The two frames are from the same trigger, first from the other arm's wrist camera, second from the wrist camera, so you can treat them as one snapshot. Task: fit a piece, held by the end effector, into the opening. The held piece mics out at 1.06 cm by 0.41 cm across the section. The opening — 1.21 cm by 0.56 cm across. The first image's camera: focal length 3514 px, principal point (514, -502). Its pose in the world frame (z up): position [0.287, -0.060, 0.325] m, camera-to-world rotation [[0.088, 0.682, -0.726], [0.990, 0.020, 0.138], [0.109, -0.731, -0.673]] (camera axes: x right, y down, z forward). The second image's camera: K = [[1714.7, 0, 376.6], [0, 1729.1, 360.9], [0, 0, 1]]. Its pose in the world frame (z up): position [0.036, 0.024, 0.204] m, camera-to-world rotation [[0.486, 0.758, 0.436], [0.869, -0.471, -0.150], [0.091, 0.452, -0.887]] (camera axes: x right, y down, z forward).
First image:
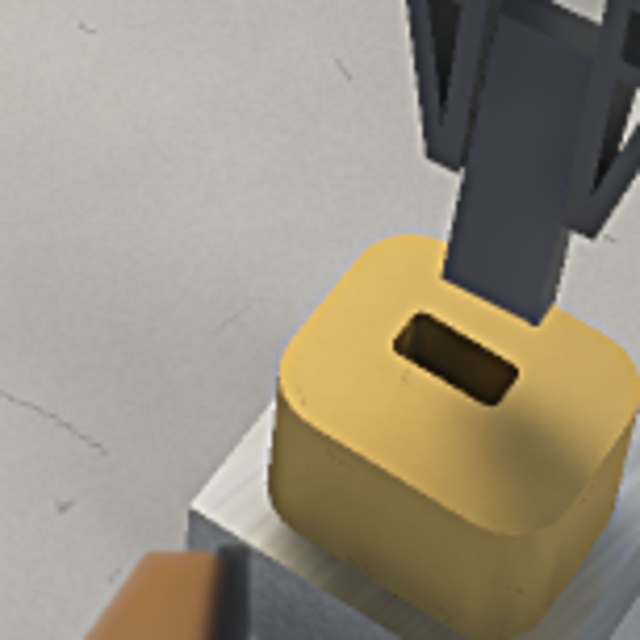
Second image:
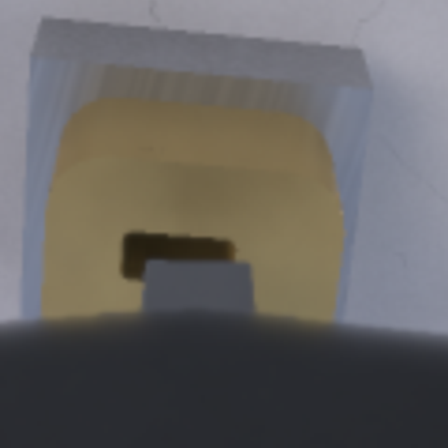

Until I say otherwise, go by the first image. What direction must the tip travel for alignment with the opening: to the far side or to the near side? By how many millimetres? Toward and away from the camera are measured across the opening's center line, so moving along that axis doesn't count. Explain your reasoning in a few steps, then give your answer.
The first image: tip at (497, 288), opening at (455, 359)
The second image: tip at (198, 281), opening at (178, 259)
Let g be the gap along the axis, d the offset away from the first image's camera, and s the offset to the right in the first image
s ≈ 2.8 mm
In the first image it looks 7.1 mm out along the axis: 0.56 g + 0.83 d - 0.01 s = 7.1
In the second image it looks 2.1 mm out along the axis: 0.4 g - 0.86 d - 0.32 s = 2.1
Solving: g = 10.6 mm, d = 1.4 mm
Answer: Near side, 1.4 mm
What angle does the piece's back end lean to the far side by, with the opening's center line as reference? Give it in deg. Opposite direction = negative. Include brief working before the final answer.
If it were straight, the piece would be seen about 35° from end-on
It's seen about 41° from end-on
Its back end leans 41 - 35 = 6° to the far side, so its tip points to the near side
Answer: 6
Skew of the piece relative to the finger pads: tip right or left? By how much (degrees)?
0 degrees
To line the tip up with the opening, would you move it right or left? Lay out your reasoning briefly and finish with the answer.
Tip at (497, 288), opening at (455, 359)
Gap along the axis ≈ 10.5 mm
Pushed straight in, it lands at (486, 351)
Its miss has a component of 28.9 px right
Scale that way ≈ 10.34 px/mm
Offset = 28.9 / 10.34 = 2.8 mm
Answer: Left
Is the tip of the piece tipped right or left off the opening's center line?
Left
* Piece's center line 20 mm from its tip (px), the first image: (531, 144)
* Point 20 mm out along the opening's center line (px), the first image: (476, 236)
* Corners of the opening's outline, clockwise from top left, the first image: (418, 307), (524, 369), (493, 411), (387, 348)
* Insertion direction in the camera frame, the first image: [-0.11, 0.73, 0.67]
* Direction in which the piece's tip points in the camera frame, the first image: [-0.15, 0.79, 0.59]
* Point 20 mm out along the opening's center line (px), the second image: (175, 343)
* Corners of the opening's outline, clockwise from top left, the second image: (122, 230), (237, 240), (232, 288), (119, 279)
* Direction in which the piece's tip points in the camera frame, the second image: [-0.09, -0.35, 0.93]
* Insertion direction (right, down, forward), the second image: [-0.09, -0.45, 0.89]
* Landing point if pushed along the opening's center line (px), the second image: (198, 240)
